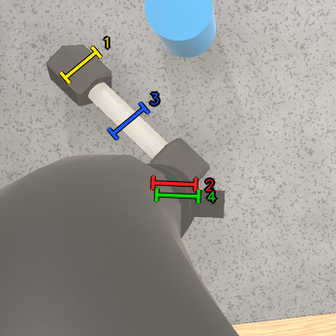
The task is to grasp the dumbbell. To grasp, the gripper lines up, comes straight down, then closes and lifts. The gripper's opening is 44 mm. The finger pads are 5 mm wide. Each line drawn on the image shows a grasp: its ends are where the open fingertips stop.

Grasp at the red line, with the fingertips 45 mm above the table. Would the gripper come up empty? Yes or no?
Yes
